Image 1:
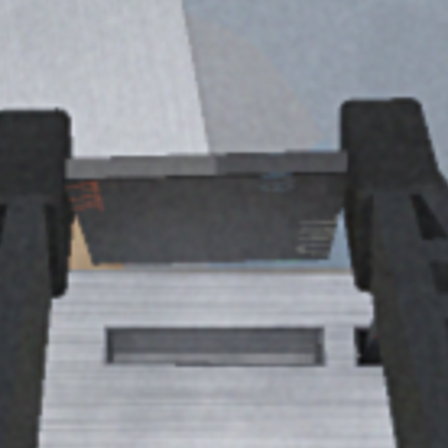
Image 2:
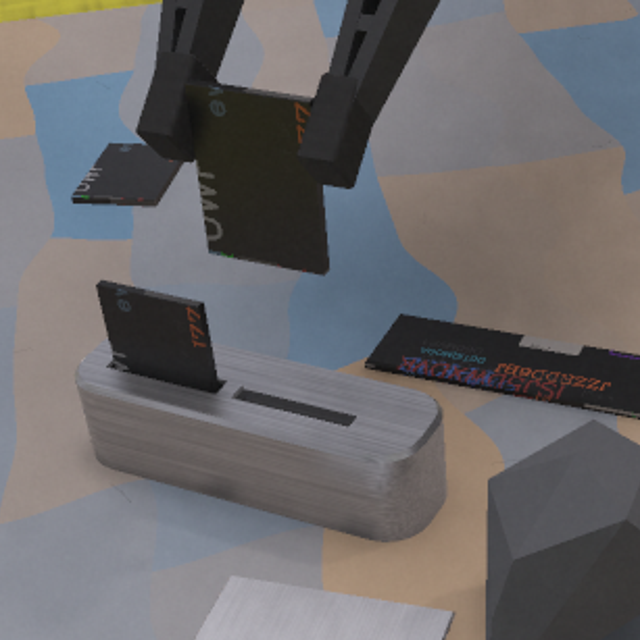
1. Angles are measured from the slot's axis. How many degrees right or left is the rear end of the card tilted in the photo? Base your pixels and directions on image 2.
2° right.
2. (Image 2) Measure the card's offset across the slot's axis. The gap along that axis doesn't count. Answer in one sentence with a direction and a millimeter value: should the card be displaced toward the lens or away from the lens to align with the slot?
It should be displaced 2 mm away from the lens.
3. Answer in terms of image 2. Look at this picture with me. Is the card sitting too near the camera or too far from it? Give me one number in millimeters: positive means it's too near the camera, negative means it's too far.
+2 mm
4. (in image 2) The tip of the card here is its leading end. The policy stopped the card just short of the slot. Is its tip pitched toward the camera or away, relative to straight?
Its tip is pitched toward the camera.
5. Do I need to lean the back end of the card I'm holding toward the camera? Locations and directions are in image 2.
Yes.
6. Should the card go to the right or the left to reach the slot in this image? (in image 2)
The right
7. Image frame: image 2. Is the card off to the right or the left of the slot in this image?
The left
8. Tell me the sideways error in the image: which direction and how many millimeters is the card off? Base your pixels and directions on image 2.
Left, 1 mm
